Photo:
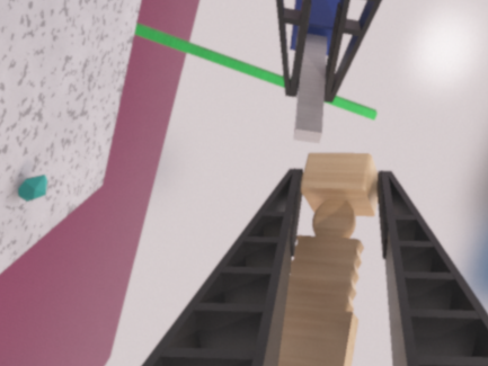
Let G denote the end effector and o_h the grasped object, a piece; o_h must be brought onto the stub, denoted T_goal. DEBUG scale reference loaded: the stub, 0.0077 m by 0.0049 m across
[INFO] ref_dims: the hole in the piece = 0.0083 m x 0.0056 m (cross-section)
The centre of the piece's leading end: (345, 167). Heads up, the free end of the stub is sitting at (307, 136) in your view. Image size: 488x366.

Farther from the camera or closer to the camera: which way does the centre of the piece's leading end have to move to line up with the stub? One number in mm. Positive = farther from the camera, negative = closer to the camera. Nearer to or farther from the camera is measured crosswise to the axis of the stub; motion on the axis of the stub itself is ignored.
+2
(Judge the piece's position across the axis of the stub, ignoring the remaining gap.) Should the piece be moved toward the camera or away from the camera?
away from the camera
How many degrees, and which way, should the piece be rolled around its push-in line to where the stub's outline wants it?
25° clockwise.
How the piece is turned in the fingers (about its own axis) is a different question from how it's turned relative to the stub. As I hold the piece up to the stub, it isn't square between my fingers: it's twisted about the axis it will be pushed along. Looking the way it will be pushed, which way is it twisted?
Counterclockwise
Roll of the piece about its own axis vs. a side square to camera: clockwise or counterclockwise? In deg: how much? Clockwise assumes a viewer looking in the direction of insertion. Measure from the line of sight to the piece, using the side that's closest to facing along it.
19° counterclockwise
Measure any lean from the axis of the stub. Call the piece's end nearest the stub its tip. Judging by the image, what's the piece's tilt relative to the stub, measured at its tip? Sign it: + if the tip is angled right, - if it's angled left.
9°
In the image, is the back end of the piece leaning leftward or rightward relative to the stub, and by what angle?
Leftward, 9°
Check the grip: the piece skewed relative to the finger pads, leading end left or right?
right
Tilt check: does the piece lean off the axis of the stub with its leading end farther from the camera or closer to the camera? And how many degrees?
4° closer
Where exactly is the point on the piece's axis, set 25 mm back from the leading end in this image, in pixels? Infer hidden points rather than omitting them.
(328, 252)
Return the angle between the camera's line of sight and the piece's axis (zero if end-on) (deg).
59
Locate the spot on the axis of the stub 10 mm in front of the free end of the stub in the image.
(305, 165)
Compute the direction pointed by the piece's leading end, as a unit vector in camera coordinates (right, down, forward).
[0.18, -0.86, 0.47]
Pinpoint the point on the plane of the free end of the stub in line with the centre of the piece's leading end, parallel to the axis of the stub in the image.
(345, 133)
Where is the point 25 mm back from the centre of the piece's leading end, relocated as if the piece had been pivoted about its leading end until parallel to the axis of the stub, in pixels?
(343, 250)
